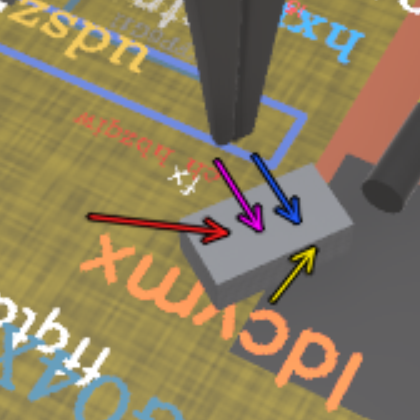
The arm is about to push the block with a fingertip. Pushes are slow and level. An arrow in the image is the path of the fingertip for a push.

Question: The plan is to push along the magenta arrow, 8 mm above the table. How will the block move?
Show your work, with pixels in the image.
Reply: The push goes from (217, 161) to (259, 228).
In the image, it goes mostly down.
The center of mass is at (265, 236).
The push's line passes through the center of mass.
Pushing down, through the center of mass, slides it with almost no turn.
Answer: It slides along with almost no turn.
